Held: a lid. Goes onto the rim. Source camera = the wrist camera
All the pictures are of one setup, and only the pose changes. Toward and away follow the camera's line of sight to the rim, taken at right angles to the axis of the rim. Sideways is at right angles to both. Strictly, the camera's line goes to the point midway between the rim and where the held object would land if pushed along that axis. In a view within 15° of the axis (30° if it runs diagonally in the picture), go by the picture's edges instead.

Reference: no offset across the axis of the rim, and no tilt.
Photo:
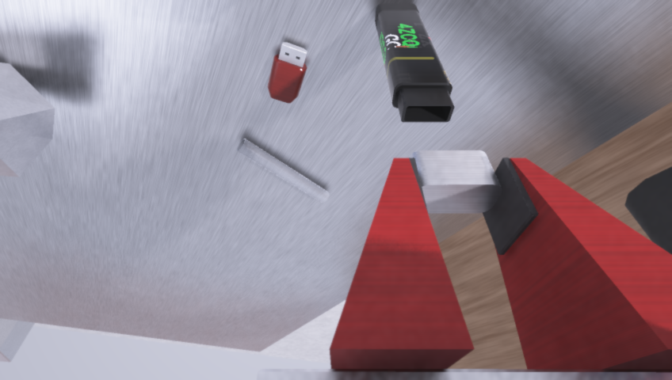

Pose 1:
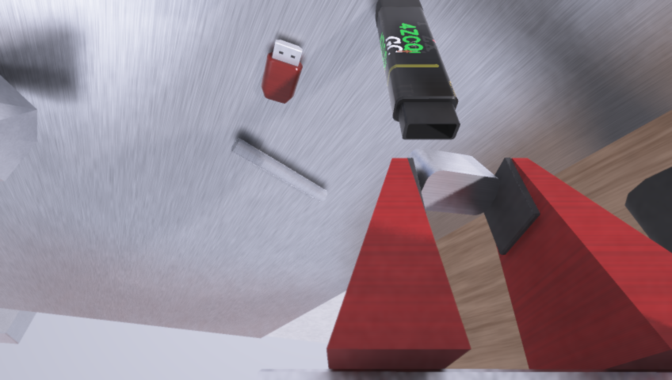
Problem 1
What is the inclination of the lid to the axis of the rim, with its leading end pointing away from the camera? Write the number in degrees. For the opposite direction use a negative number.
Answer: 13.3

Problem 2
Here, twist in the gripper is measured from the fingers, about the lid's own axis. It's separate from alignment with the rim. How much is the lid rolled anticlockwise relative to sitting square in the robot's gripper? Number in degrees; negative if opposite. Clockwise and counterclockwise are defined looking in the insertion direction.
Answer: -14.1

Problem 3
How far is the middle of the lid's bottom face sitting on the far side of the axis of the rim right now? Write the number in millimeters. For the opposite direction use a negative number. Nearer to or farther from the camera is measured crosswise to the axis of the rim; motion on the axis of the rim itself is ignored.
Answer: 1.9

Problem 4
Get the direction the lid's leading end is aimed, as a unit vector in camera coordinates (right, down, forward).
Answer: [-0.18, -0.55, 0.82]

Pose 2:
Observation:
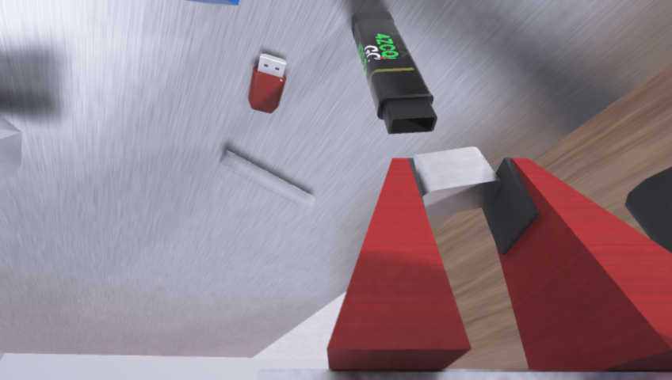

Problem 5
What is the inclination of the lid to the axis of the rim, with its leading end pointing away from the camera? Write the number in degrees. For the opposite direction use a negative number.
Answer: -3.3

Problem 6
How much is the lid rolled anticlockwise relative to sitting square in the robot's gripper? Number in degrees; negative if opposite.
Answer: -0.1

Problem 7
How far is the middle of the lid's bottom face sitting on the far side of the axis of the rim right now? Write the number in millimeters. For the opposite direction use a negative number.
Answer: -5.0

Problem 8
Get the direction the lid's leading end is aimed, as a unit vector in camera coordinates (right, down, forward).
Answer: [-0.19, -0.76, 0.62]

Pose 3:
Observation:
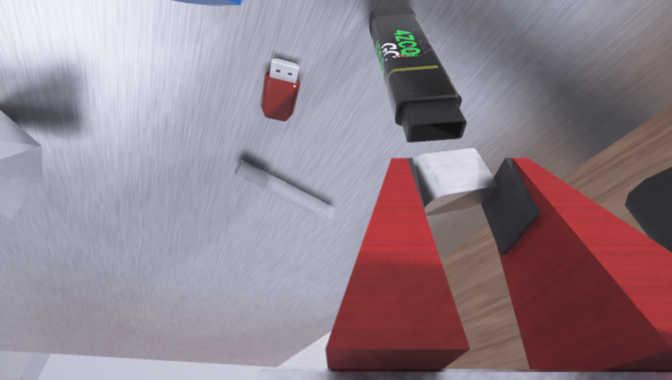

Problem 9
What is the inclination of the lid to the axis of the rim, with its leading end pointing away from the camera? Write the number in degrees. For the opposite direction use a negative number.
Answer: -18.0

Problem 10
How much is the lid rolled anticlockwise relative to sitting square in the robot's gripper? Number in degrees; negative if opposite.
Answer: -14.3

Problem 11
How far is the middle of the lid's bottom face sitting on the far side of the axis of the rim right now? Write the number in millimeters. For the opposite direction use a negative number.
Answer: 1.6

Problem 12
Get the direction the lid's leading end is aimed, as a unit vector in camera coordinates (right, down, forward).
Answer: [-0.29, -0.84, 0.45]

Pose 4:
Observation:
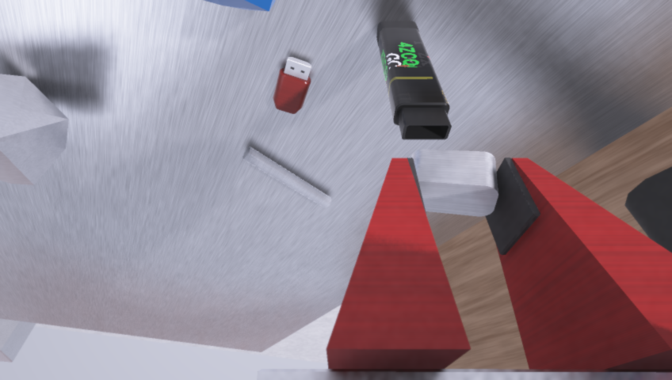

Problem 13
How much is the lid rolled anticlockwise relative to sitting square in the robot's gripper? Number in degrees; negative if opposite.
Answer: 10.5

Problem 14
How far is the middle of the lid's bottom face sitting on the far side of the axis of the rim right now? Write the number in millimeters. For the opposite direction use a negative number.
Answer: -7.8

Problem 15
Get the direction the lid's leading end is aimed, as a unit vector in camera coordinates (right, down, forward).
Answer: [0.27, -0.74, 0.62]

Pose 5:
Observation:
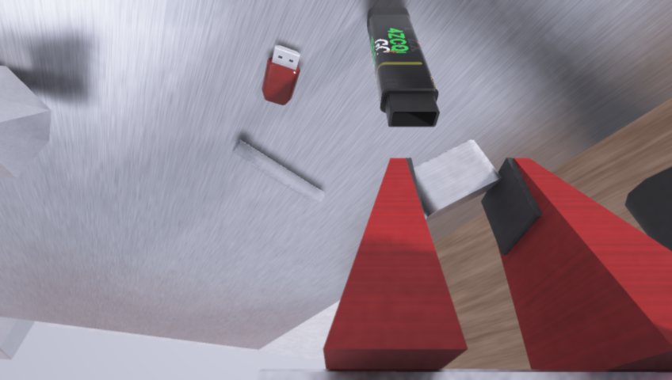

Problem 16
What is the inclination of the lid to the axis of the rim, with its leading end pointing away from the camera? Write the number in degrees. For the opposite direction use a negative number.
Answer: -26.4

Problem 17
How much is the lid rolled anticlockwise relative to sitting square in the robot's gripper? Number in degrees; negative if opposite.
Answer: 8.0

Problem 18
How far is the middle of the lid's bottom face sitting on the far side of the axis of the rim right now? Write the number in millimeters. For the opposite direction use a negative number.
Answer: -3.5

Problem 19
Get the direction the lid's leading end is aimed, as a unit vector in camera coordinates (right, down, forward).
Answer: [-0.43, -0.84, 0.34]

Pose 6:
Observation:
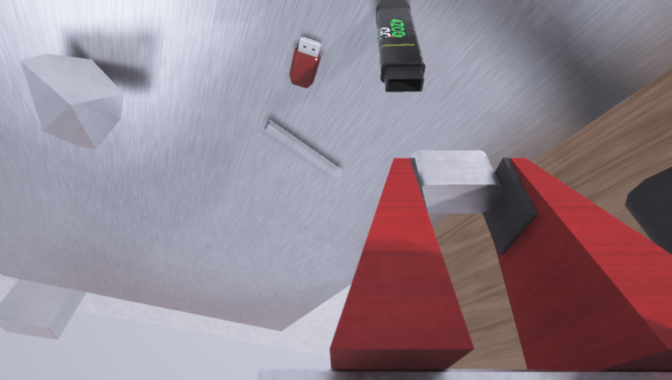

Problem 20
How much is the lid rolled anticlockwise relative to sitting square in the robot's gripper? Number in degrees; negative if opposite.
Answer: 0.0

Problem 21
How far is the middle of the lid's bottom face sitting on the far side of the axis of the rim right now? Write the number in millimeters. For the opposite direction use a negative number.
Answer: -10.9

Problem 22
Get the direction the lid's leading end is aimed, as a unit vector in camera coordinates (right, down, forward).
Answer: [0.00, -0.76, 0.65]

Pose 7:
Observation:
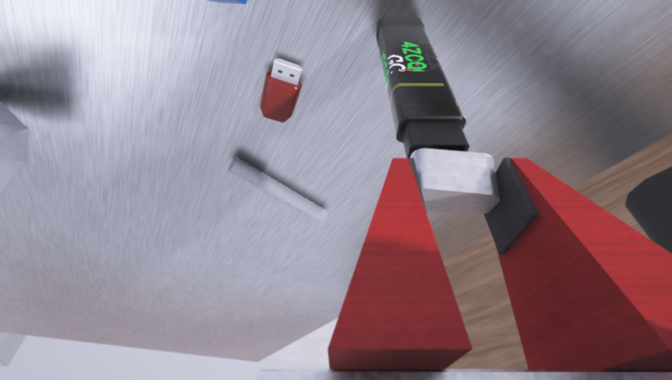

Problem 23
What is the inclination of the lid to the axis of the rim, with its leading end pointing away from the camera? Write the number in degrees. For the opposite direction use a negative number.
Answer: -7.2

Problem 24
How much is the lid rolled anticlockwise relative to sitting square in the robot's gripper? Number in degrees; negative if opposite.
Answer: 0.7

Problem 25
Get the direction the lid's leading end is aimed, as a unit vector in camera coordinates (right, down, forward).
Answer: [0.12, -0.87, 0.48]
